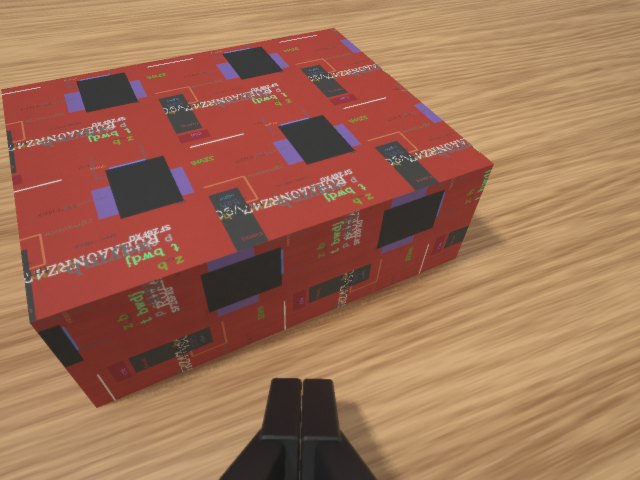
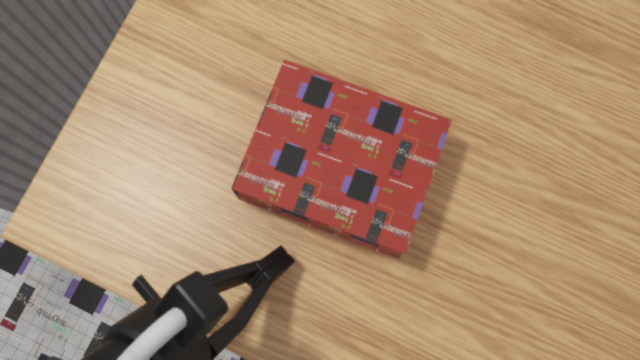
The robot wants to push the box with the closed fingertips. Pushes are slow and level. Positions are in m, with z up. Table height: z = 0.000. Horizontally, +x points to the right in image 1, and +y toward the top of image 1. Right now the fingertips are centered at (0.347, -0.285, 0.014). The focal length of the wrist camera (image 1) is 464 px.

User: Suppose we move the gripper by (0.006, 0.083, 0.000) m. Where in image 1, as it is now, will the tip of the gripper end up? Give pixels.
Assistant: (320, 226)

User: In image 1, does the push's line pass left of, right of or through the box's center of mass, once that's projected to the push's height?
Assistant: Right of it

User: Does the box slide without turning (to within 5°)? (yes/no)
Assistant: no
